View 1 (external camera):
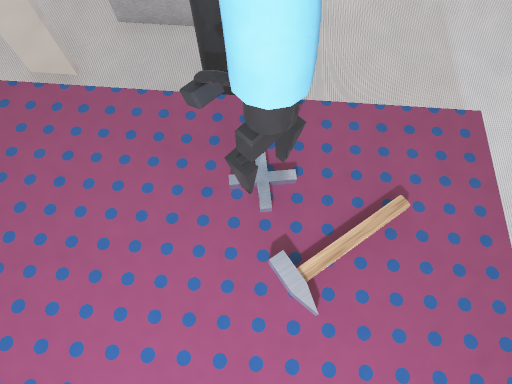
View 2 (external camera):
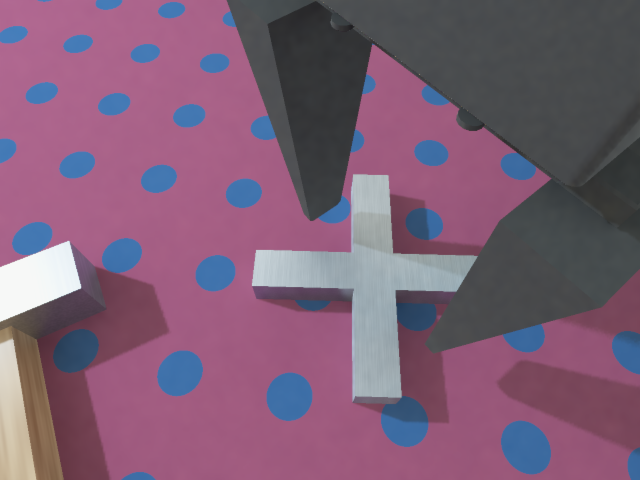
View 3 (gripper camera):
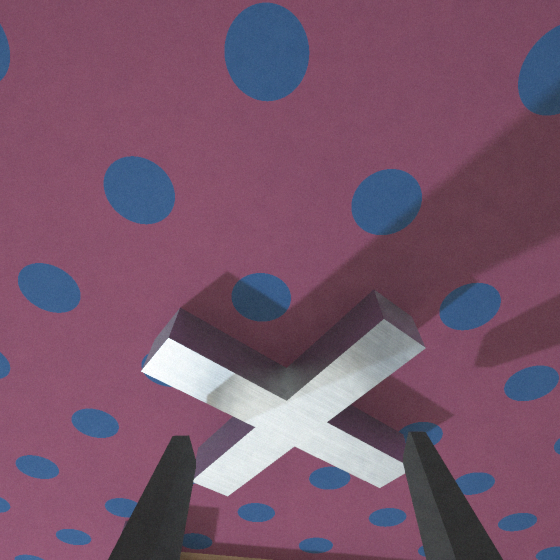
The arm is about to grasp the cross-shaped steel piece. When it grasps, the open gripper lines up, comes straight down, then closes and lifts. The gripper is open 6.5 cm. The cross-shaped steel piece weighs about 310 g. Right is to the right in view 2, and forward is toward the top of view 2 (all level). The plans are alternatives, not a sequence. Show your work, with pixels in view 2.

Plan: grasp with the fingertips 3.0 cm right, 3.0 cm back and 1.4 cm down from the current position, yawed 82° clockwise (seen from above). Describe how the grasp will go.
Open fingertips: (406, 419) and (503, 295)
Their height above the table: 0.7 cm
Way in: a finger hits the cross-shaped steel piece at (495, 278).
Answer: A finger hits the cross-shaped steel piece on the way in.

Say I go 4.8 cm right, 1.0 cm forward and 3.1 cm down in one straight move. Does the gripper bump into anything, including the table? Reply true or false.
Path of the gripper's tip: (378, 267) to (473, 276)
Height above the table: 2.1 cm to -1.0 cm
After 1.5 cm, a finger hits the cross-shaped steel piece at (353, 217).
Answer: true

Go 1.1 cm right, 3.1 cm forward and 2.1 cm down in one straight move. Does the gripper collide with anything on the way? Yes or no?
Path of the gripper's tip: (378, 267) to (393, 227)
Height above the table: 2.1 cm to 0.0 cm
After 1.8 cm, a finger hits the cross-shaped steel piece at (458, 290).
Answer: Yes

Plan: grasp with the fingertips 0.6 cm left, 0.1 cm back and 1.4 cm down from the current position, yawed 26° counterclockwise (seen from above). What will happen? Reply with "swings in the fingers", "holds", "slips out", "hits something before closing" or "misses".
Open fingertips: (290, 254) and (434, 317)
Their height above the table: 0.7 cm
Way in: a finger hits the cross-shaped steel piece at (274, 256).
Answer: hits something before closing

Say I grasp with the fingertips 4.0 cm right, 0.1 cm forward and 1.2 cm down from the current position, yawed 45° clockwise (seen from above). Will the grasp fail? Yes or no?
Open fingertips: (476, 356) and (467, 213)
Their height above the table: 0.8 cm
Way in: clear.
The fingers overlap it by 0.5 cm from their tips.
Width at the pads: 1.7 cm
Once gripped, the pads press on it head-on.
Weight: about 310 g
Center of mass: (372, 277), 4.1 cm horizontally from the middle of where it's gripped
The pads can hold that.
Answer: No

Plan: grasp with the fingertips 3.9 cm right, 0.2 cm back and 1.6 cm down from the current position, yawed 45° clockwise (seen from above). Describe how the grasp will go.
Open fingertips: (470, 366) and (462, 222)
Their height above the table: 0.4 cm
Way in: clear.
The fingers overlap it by 0.9 cm from their tips.
Width at the pads: 1.6 cm
Once gripped, the pads press on it head-on.
Weight: about 310 g
Center of mass: (372, 277), 4.0 cm horizontally from the middle of where it's gripped
The pads can hold that.
Answer: It's held firmly, and lifts cleanly.
